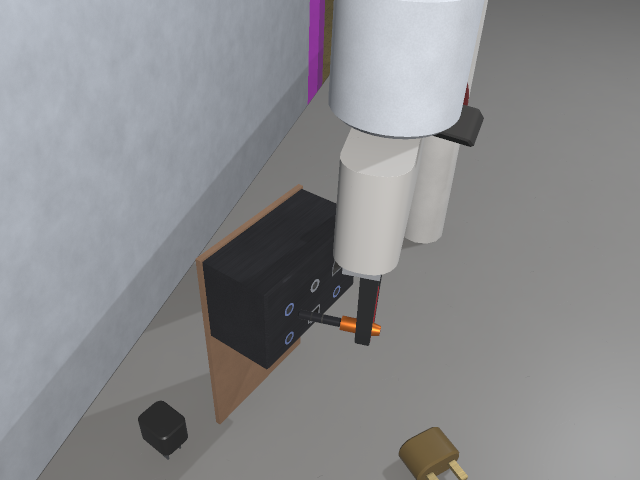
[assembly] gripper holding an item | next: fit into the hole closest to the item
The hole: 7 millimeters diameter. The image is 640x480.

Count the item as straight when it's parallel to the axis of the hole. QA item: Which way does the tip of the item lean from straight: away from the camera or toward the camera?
The tip leans 14° toward the camera.
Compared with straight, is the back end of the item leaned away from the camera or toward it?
Away from the camera
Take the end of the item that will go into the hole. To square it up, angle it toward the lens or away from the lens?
Away from the lens
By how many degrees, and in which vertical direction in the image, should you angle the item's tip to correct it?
16° up
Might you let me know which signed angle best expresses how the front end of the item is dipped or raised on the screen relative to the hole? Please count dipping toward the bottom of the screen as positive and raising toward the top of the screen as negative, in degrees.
+16°
